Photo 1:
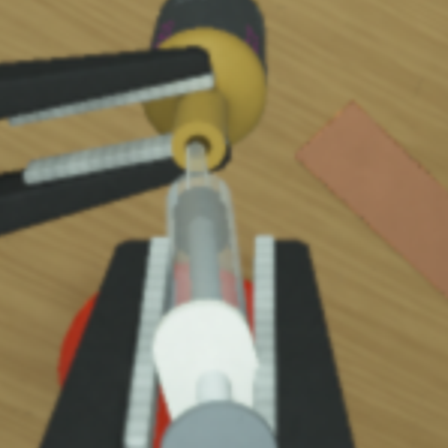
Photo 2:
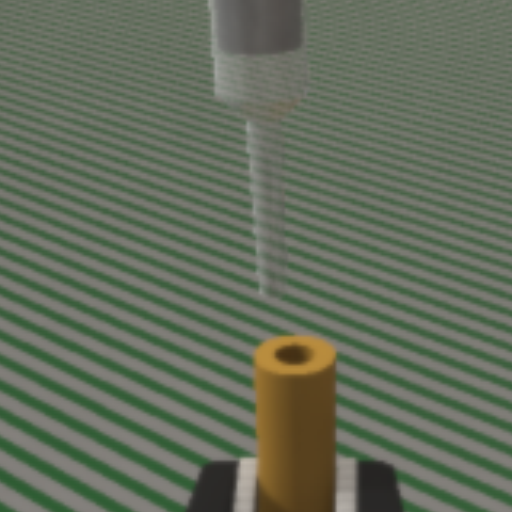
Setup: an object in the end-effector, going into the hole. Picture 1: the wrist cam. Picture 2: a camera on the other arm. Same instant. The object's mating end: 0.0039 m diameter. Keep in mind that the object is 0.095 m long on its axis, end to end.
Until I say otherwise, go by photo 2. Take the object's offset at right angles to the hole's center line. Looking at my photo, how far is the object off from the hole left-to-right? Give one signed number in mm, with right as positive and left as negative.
-2.3 mm

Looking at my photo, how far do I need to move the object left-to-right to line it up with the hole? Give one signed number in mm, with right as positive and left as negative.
+2.3 mm

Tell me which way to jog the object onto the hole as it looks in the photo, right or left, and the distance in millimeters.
Right, 2.3 millimeters

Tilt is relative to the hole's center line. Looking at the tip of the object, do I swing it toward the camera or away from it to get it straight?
Away
